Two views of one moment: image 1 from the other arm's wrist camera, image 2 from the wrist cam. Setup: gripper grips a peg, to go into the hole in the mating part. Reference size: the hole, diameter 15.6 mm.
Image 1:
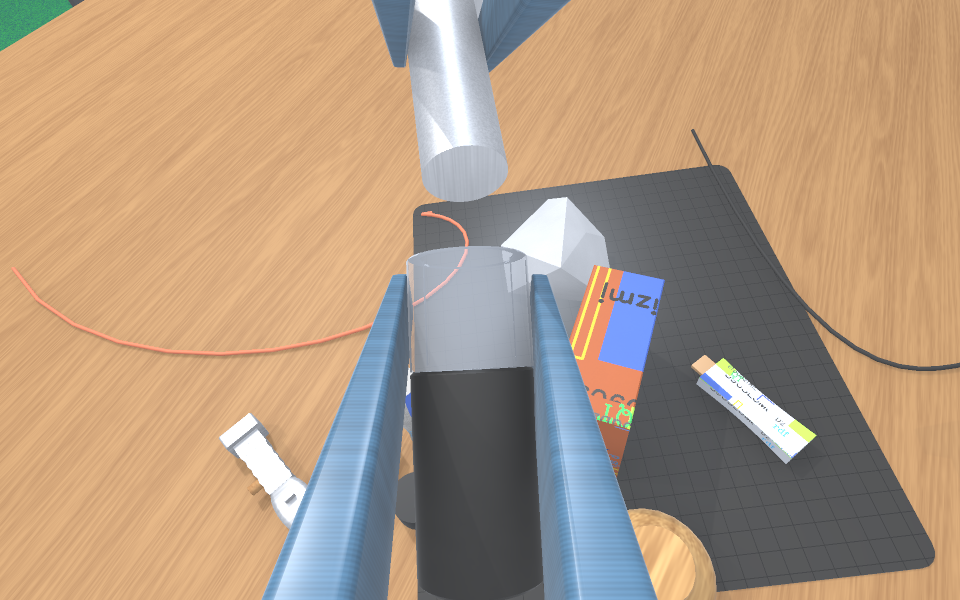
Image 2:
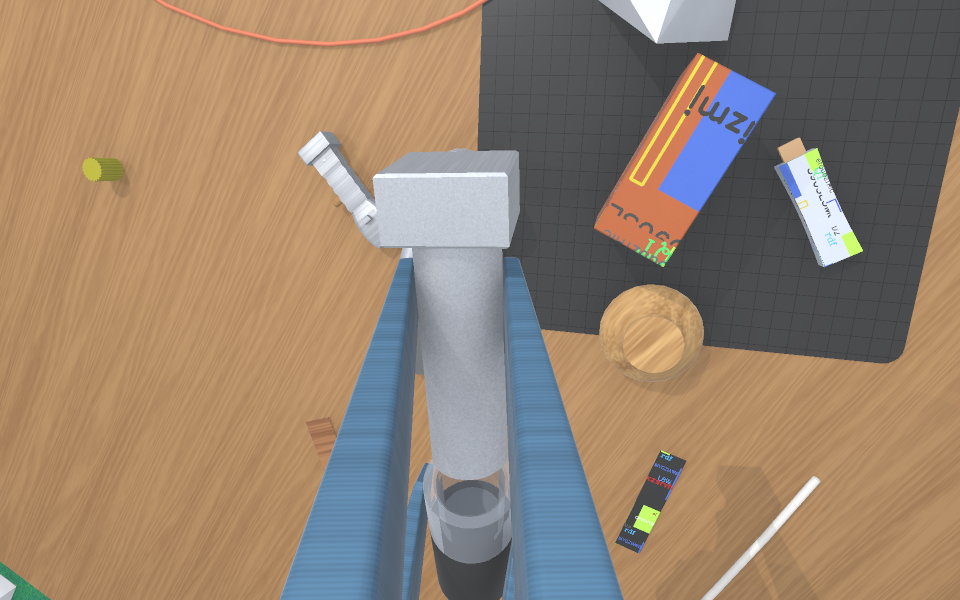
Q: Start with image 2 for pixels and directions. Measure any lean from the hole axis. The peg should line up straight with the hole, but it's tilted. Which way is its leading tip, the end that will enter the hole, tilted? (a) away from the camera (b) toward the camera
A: b

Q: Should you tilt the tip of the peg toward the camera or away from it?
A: away

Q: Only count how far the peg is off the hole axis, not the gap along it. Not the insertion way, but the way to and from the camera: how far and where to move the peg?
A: 1.8 mm farther from the camera

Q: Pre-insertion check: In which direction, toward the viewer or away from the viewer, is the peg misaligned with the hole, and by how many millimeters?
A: Toward the viewer, 1.8 mm

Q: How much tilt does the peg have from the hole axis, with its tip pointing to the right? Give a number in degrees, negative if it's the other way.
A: 1
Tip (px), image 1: (465, 175)
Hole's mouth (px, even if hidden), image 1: (466, 258)
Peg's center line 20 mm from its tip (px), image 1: (452, 93)
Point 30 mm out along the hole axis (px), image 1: (458, 97)
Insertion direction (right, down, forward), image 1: [0.05, 0.99, -0.12]
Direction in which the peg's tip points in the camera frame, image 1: [0.14, 0.88, -0.44]
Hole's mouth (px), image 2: (470, 480)
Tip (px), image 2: (470, 453)
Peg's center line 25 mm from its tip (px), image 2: (463, 344)
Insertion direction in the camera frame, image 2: [0.00, 0.72, 0.69]
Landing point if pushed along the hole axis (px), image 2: (471, 488)
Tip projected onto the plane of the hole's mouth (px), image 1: (469, 256)

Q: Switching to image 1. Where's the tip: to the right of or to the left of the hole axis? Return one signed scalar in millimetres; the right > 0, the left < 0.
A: 0.5

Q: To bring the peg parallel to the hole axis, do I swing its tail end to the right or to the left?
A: Right

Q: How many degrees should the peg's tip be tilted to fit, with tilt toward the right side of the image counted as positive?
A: -5°
